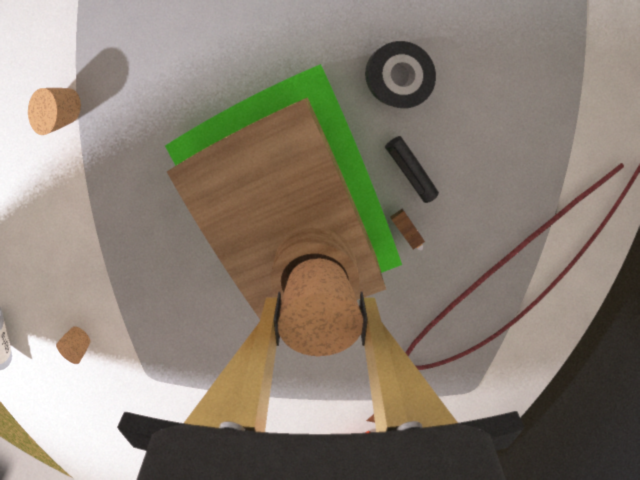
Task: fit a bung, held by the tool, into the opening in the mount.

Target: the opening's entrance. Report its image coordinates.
(314, 283)
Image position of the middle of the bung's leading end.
(317, 284)
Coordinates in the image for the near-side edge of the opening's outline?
(315, 253)
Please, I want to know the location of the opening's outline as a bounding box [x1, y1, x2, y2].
[280, 253, 348, 309]
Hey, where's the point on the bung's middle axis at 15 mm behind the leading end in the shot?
(319, 308)
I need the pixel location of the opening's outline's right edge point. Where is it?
(348, 283)
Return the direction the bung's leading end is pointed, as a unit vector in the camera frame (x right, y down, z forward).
[-0.05, -0.44, 0.90]
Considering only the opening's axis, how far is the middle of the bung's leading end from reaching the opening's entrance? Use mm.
1 mm
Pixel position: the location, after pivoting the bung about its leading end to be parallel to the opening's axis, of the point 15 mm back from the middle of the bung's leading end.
(317, 308)
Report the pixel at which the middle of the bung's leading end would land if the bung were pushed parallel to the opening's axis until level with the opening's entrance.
(317, 283)
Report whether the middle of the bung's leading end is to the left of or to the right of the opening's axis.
right
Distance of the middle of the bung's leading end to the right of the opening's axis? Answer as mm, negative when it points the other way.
1
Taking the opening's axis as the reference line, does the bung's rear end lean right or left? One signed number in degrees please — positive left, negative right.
-2.7
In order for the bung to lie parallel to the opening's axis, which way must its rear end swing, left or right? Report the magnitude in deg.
left, 2.7°
